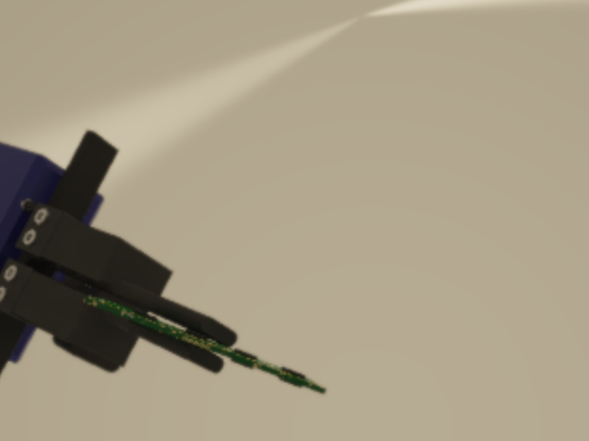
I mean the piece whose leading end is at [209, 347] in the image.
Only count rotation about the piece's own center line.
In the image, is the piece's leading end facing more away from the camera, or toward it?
toward

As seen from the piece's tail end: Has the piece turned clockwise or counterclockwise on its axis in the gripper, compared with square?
clockwise

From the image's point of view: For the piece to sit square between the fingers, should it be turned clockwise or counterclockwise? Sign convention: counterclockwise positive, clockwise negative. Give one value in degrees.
-6.3

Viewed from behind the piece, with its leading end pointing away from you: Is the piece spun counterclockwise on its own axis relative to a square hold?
no

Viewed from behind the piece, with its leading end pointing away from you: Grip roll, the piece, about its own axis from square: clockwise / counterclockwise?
clockwise
